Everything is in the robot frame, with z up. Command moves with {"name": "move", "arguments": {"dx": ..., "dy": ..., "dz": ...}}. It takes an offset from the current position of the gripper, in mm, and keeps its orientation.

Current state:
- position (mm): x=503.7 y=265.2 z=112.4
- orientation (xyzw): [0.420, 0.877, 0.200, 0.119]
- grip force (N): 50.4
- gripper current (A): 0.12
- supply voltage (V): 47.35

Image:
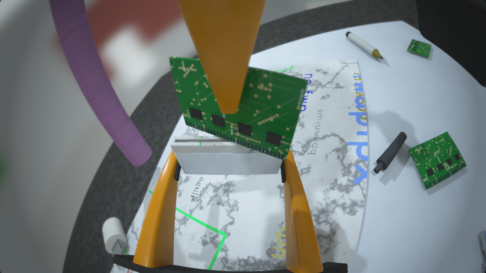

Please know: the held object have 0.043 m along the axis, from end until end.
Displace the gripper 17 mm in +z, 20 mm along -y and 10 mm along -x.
{"name": "move", "arguments": {"dx": -10.0, "dy": -20.0, "dz": 17.0}}
